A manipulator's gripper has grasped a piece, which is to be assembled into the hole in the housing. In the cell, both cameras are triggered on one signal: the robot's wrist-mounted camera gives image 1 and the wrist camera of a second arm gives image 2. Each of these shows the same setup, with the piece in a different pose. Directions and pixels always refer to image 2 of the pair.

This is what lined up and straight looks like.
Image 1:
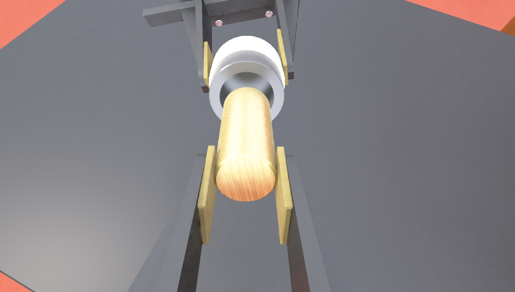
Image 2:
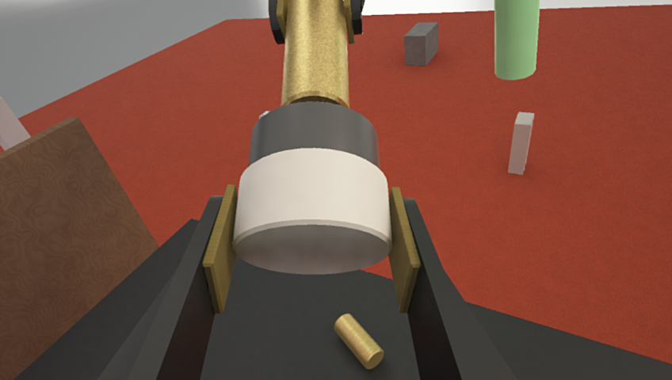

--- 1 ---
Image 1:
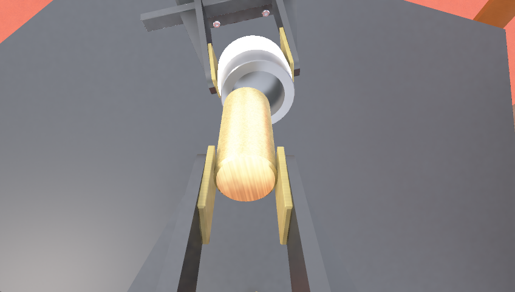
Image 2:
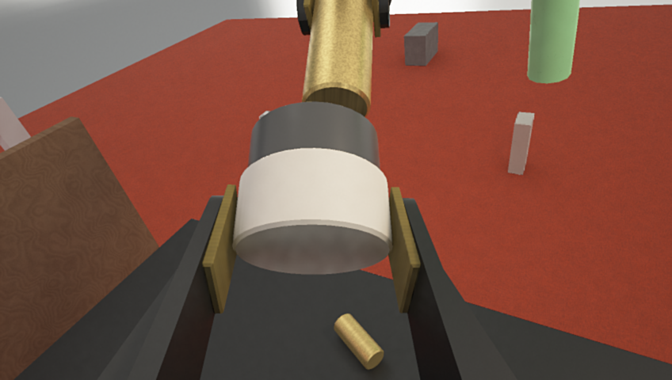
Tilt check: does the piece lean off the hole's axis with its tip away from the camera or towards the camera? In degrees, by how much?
Away, 1°
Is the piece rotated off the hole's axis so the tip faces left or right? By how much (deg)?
Left, 4°
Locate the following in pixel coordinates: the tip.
[335, 108]
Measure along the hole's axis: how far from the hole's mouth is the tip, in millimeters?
10.8 mm

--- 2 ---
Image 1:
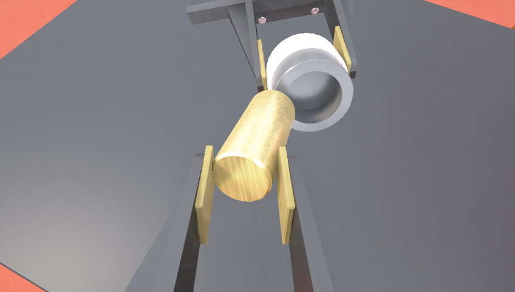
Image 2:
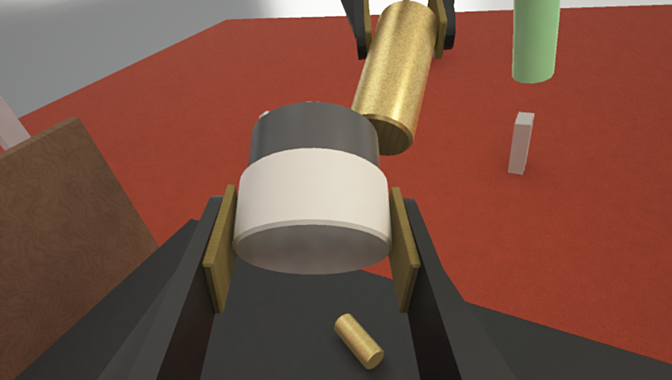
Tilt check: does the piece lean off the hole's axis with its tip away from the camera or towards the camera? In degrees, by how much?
Away, 2°
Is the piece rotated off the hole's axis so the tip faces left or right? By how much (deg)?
Left, 16°
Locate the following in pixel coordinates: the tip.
[377, 138]
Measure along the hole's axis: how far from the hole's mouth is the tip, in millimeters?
2.7 mm
